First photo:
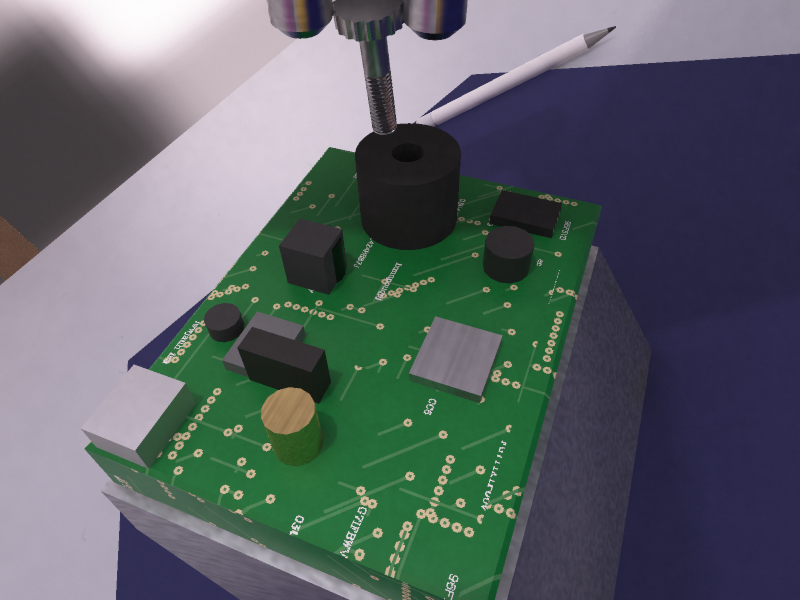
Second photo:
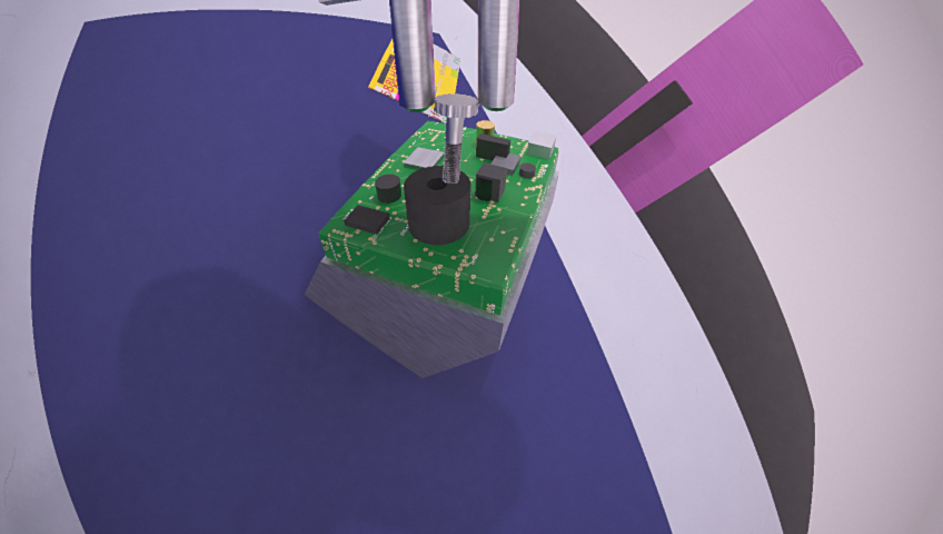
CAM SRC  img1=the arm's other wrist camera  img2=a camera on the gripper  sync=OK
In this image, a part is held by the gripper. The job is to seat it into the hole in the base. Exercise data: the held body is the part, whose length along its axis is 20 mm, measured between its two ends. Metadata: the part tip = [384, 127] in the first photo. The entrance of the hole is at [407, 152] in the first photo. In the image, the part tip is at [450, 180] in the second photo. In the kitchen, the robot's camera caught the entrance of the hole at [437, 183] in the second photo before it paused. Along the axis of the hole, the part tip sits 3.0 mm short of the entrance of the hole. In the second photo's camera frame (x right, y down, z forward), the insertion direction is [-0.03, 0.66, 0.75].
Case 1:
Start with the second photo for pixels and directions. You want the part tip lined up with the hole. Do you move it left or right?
left
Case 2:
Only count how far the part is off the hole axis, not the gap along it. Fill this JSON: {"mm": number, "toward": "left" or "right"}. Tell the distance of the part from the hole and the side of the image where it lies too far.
{"mm": 3.4, "toward": "right"}
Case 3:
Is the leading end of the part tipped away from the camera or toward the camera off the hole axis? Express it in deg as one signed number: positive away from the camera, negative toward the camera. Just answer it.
-6
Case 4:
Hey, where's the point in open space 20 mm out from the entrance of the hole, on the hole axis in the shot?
[434, 111]
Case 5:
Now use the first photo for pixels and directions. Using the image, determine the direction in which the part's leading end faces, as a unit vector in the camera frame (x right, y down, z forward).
[0.09, 0.57, 0.82]
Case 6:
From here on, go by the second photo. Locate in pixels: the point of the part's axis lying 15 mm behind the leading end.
[455, 122]
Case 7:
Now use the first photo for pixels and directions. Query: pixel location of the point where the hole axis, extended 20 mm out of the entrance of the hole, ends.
[405, 26]
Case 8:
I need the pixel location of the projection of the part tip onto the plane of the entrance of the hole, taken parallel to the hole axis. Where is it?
[385, 143]
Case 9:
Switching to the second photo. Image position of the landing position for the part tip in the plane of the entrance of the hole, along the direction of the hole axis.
[451, 190]
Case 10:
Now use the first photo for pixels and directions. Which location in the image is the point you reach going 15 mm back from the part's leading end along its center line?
[373, 39]
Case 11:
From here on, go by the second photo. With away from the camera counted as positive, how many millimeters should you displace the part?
2.8 mm
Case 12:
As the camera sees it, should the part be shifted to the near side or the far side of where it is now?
the far side
